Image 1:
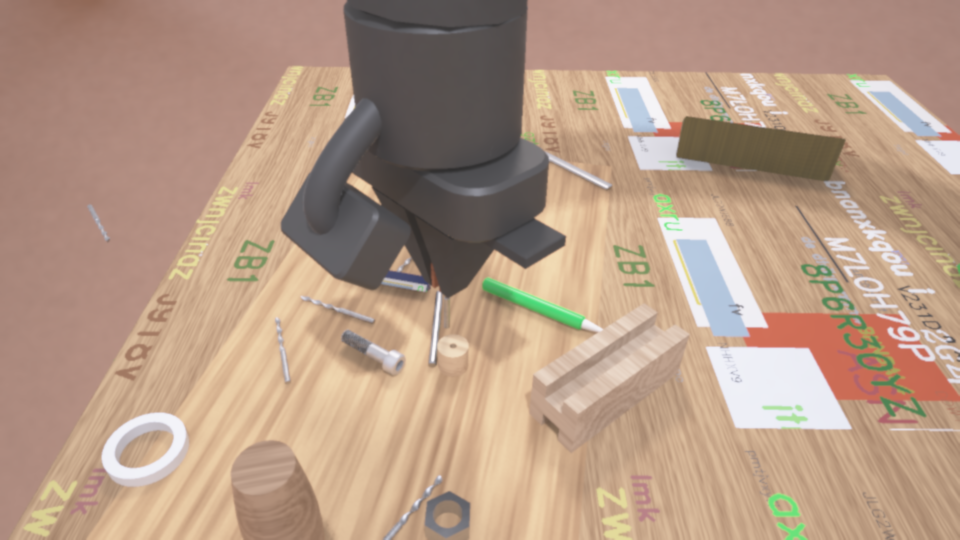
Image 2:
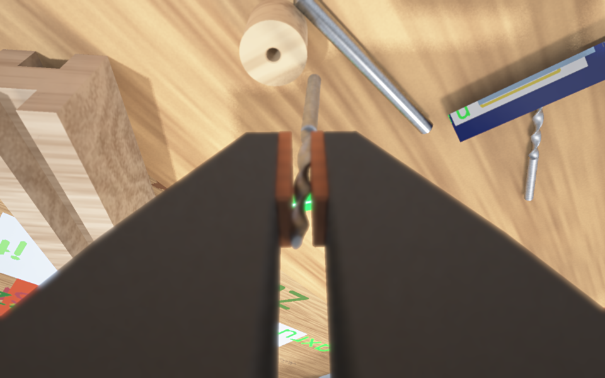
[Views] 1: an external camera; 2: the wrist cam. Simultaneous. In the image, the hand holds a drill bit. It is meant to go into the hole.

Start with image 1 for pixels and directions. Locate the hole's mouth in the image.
[453, 345]
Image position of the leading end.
[446, 326]
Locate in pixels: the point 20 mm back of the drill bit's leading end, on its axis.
[447, 301]
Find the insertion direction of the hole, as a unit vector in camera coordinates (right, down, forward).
[-0.01, 0.78, 0.62]
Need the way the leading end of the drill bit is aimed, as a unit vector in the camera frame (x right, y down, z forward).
[-0.03, 0.75, 0.66]
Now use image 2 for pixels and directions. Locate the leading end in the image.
[314, 79]
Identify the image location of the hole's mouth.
[273, 55]
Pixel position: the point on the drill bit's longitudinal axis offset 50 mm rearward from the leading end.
[298, 233]
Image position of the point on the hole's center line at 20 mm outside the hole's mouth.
[265, 97]
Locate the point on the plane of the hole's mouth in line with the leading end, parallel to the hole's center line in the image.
[314, 72]
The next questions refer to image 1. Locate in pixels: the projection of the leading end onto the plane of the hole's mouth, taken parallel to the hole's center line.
[447, 331]
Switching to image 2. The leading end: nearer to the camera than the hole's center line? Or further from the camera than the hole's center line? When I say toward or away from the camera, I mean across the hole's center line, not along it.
further
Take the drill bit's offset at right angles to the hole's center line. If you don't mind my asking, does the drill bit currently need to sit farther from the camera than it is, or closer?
closer
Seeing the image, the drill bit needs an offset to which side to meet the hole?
The left
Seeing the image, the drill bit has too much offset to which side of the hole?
The right
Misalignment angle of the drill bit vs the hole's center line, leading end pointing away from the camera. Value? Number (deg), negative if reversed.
0.9
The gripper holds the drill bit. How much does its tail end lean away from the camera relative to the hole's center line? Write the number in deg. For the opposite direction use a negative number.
-0.9
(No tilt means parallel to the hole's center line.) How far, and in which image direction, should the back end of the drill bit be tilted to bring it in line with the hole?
3.2° to the right
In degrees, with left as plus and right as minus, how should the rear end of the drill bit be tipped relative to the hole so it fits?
-3.2°
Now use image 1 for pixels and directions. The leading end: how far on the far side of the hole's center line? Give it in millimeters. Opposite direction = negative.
10.9
